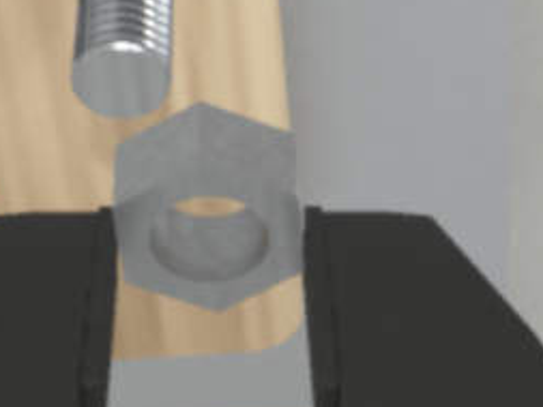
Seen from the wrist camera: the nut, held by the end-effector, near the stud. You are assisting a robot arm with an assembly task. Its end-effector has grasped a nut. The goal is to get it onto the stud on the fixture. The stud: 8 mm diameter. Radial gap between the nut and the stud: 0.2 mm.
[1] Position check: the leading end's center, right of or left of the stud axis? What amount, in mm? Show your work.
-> Leading end at (209, 174), stud at (121, 83)
Gap along the axis ≈ 10.5 mm
Pushed straight on, it lands at (209, 81)
Its miss has a component of 88.3 px right
Scale that way ≈ 12.98 px/mm
Offset = 88.3 / 12.98 = 6.8 mm
Answer: Right, 6.8 mm
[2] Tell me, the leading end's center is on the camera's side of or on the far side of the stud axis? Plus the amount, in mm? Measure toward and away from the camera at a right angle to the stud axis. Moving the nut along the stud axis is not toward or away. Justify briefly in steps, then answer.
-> Leading end at (209, 174), stud at (121, 83)
Gap along the axis ≈ 10.5 mm
Pushed straight on, it lands at (209, 81)
Its miss has a component of 4.7 px towards the camera
Scale that way ≈ 9.89 px/mm
Offset = 4.7 / 9.89 = 0.5 mm
Answer: Camera's side, 0.5 mm
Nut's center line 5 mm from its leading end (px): (209, 222)
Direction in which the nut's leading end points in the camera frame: [0.00, -0.63, 0.78]
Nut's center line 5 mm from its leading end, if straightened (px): (209, 222)
